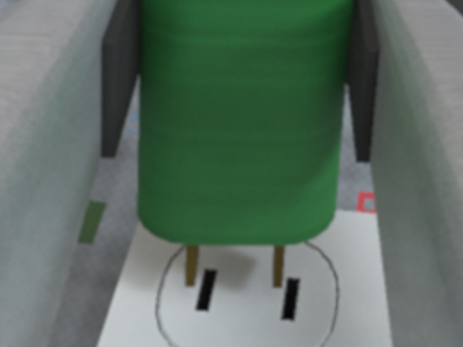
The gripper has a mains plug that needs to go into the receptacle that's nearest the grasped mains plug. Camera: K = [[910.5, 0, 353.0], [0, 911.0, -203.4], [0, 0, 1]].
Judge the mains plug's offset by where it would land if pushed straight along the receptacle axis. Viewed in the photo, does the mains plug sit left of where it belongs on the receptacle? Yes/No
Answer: Yes
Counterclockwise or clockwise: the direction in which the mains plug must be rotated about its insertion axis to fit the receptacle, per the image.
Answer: clockwise
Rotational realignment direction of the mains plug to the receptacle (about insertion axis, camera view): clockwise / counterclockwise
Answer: clockwise
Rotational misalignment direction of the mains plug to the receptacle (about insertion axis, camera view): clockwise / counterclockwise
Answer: counterclockwise
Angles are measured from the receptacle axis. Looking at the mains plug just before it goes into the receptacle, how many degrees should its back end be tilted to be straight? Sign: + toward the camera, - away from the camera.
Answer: +11°
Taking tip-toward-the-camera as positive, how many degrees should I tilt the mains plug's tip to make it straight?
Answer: -11 degrees
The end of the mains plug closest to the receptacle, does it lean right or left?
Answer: It leans left.
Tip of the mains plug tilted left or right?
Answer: Left
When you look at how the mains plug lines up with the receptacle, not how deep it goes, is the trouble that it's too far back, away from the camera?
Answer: Yes
